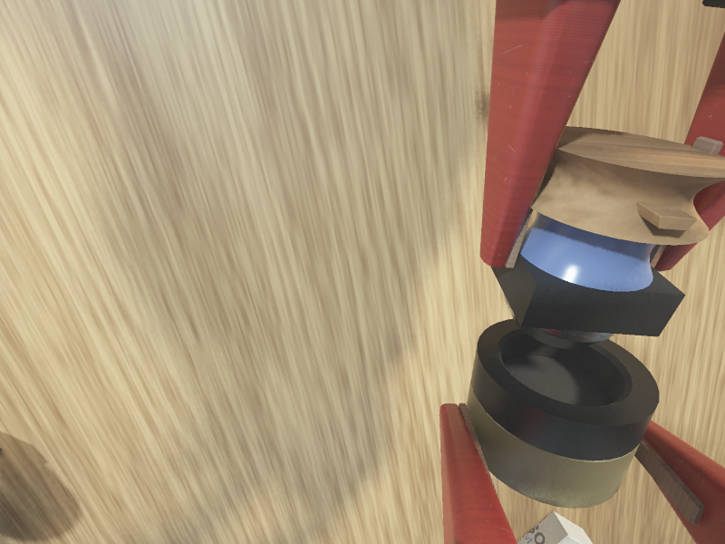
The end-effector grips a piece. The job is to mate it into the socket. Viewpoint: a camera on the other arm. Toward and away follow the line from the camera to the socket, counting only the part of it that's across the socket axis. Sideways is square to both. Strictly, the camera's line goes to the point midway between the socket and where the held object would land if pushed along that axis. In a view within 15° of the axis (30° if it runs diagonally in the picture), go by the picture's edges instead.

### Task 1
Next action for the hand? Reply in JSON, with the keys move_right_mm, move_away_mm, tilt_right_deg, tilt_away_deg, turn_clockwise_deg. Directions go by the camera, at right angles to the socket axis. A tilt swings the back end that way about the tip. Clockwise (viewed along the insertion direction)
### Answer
{"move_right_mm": 4.1, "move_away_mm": -8.7, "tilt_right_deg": -6, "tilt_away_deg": 4, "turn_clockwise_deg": 0}

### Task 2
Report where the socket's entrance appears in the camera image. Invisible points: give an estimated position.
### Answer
(560, 361)

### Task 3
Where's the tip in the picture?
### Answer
(551, 322)

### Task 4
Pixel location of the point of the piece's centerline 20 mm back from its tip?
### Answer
(582, 250)

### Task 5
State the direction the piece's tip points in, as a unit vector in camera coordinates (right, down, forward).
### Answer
[-0.08, 0.84, 0.53]

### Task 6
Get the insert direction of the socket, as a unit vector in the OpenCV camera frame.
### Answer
[-0.02, 0.90, 0.43]

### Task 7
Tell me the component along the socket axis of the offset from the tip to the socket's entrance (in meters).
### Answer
0.0042

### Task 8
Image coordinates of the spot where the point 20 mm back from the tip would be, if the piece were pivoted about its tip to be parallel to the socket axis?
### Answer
(571, 245)
